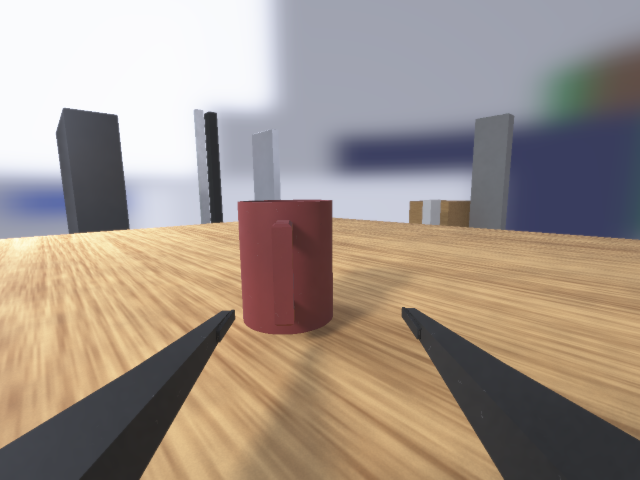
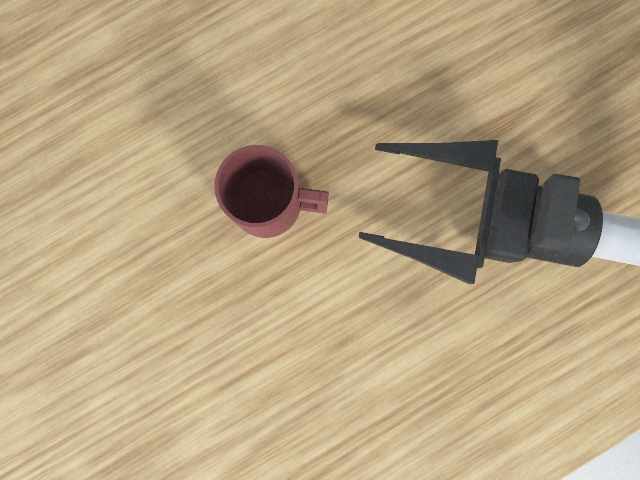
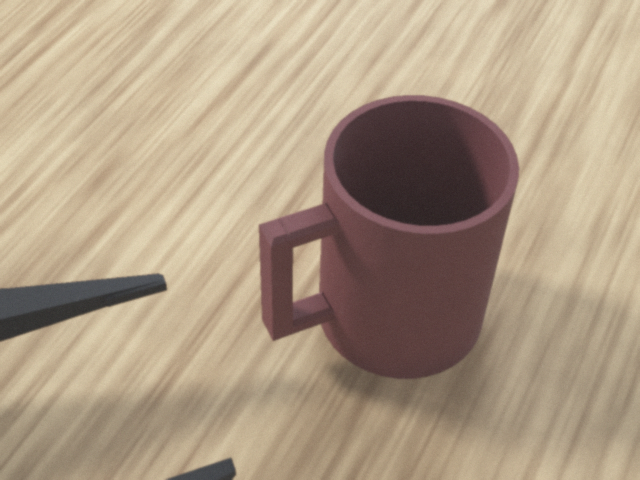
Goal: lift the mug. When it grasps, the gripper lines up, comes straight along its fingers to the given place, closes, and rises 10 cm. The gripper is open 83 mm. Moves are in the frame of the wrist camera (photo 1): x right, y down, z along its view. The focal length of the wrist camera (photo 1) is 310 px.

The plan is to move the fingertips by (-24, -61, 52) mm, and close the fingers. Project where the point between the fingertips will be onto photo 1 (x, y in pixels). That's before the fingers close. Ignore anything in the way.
(283, 203)

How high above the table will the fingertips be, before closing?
94 mm

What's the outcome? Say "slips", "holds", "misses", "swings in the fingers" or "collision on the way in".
misses

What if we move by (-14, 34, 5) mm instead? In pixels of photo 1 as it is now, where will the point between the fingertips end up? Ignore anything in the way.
(290, 377)

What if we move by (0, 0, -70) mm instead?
(317, 372)

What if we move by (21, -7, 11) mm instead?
(356, 295)
